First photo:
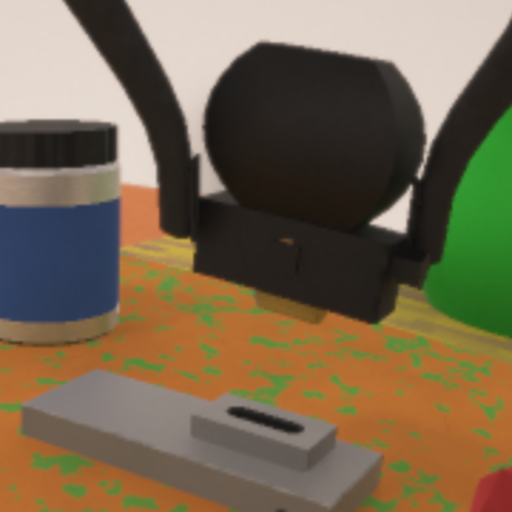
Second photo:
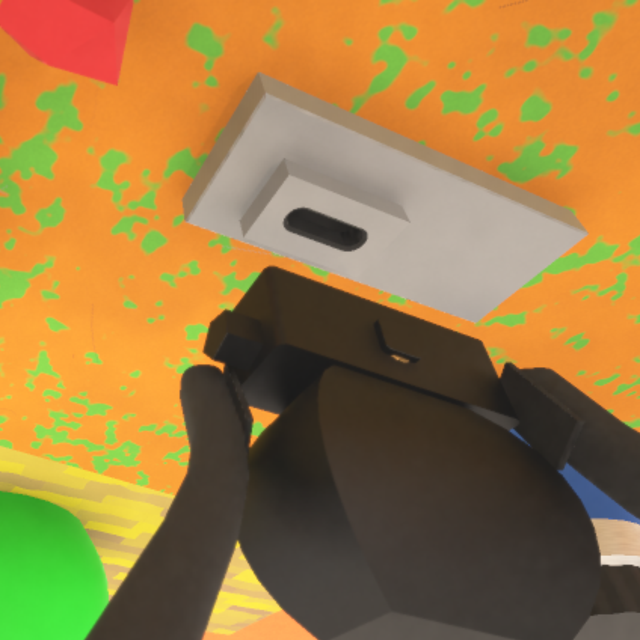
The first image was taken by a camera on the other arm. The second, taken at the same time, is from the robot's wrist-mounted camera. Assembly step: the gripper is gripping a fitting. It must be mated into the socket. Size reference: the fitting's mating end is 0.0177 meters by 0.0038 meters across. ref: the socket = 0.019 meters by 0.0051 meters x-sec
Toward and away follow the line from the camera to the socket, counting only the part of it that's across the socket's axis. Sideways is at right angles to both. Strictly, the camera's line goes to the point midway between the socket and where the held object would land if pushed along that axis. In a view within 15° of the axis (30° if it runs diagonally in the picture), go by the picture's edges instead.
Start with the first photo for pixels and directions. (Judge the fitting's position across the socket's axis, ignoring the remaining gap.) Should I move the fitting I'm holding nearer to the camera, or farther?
I should move it farther.
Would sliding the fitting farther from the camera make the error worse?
No
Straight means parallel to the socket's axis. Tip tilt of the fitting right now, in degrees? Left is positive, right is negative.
+3.6°
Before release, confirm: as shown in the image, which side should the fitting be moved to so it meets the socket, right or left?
Left
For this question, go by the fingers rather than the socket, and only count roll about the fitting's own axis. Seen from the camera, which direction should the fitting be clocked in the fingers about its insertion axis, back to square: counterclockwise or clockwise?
counterclockwise
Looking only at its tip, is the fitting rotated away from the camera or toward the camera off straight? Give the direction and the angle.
Away from the camera, 1.8°
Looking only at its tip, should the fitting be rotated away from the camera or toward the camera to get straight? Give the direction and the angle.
Toward the camera, 1.8°
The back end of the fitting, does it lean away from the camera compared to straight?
No
